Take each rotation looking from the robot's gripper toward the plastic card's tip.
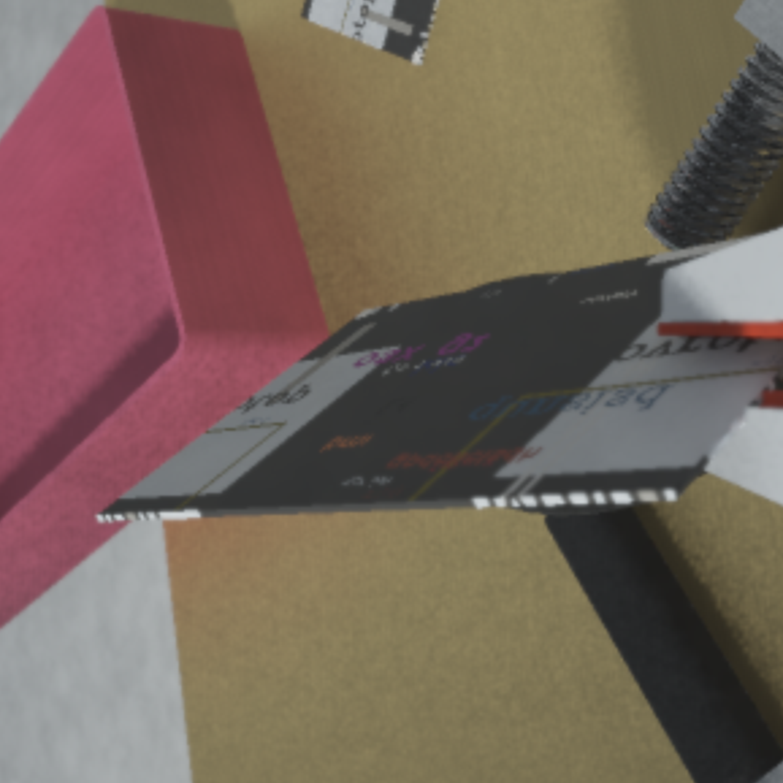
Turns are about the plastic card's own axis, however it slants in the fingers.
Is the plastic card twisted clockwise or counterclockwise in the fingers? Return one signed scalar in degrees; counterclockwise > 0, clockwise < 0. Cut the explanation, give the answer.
31
